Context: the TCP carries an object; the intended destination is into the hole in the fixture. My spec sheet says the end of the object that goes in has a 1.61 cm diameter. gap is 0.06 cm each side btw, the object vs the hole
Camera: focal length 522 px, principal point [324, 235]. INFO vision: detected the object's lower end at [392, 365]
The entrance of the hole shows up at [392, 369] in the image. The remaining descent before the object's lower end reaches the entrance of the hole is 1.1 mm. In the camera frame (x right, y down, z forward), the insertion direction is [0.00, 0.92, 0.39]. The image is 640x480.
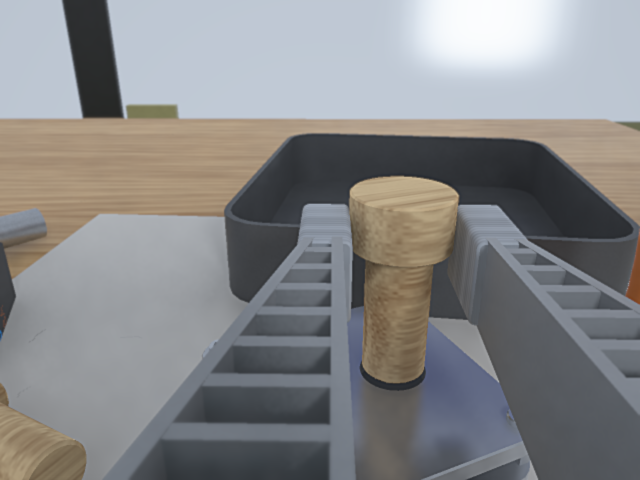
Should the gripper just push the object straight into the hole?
Yes. It's lined up and straight, so push it straight in.
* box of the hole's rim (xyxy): [359, 349, 425, 390]
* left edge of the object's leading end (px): [365, 362]
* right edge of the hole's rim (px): [425, 372]
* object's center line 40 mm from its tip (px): [401, 223]
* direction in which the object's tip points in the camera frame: [0.00, 0.92, 0.39]
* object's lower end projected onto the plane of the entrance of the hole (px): [392, 369]
